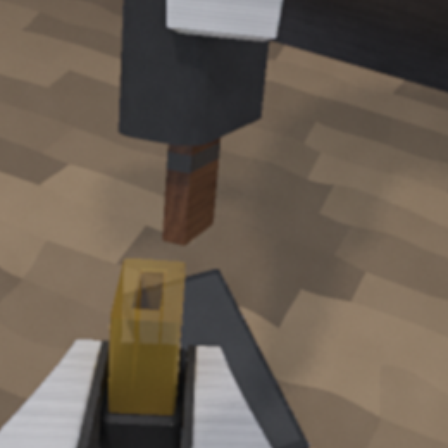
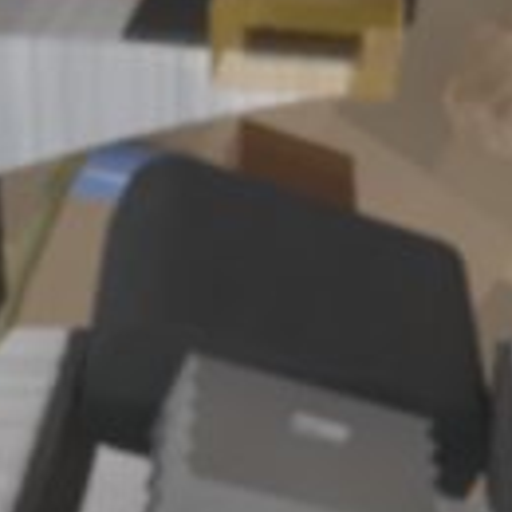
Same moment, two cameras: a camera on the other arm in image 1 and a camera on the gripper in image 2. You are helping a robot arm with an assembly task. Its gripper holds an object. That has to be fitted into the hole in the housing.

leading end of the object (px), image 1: [188, 232]
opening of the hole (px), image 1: [150, 287]
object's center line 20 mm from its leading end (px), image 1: [197, 115]
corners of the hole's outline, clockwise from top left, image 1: [141, 268], [165, 270], [160, 308], [134, 307]
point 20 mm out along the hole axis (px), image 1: [155, 183]
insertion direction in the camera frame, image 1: [-0.11, 0.89, 0.44]
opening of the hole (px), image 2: [304, 49]
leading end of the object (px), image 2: [289, 150]
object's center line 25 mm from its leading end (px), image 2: [292, 296]
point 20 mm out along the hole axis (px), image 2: [281, 144]
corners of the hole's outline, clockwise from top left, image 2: [245, 28], [363, 36], [361, 70], [244, 62]
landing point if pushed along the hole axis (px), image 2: [301, 97]
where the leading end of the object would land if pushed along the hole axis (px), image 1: [184, 290]
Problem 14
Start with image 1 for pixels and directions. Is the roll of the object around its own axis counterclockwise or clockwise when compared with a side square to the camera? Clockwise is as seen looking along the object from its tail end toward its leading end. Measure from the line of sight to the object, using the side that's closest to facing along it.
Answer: clockwise
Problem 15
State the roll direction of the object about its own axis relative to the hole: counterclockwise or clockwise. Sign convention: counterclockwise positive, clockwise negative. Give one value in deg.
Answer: -22
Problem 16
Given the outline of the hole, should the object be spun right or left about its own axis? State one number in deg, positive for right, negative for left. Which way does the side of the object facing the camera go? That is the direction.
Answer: 22
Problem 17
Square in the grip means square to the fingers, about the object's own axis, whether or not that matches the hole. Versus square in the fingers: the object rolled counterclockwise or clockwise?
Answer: clockwise
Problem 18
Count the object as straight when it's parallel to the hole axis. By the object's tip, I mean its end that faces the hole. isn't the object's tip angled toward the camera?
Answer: yes
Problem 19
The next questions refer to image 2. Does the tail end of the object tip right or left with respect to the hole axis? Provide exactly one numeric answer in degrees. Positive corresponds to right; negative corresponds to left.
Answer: 7
